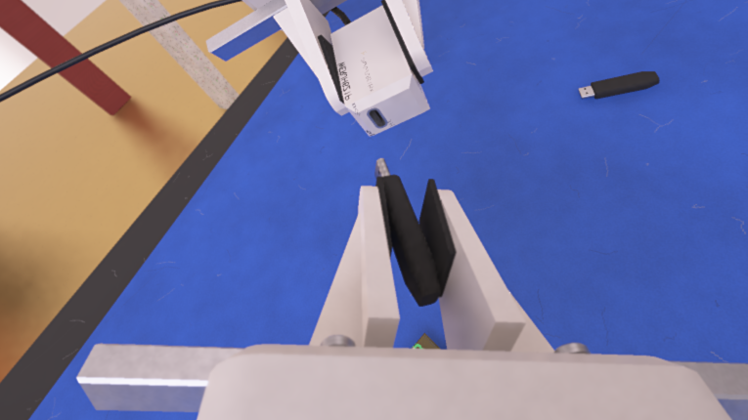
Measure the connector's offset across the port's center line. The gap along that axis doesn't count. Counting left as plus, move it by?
-3.1 mm
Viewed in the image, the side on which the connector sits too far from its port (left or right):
Left
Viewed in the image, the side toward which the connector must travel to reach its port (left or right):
Right
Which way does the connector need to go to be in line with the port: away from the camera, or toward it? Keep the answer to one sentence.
It needs to go toward the camera.
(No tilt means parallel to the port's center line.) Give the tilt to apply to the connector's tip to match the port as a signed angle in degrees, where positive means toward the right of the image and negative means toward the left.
+6°
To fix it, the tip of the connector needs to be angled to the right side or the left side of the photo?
It needs to be angled to the right side.
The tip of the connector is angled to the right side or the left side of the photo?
It is angled to the left side.
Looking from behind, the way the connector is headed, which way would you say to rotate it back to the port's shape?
Counterclockwise.
